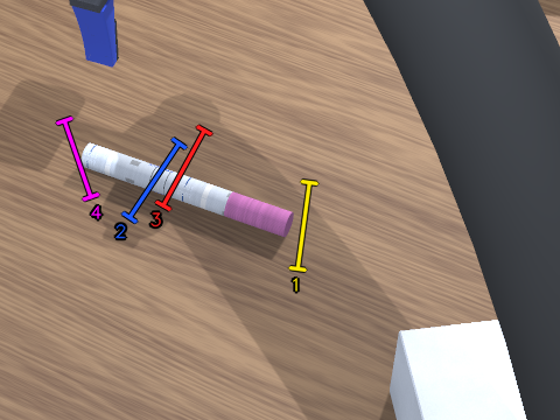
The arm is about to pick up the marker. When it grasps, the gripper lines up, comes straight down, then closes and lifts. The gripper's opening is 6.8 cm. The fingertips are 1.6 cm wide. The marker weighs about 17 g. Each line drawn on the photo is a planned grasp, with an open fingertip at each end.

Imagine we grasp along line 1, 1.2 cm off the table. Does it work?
No
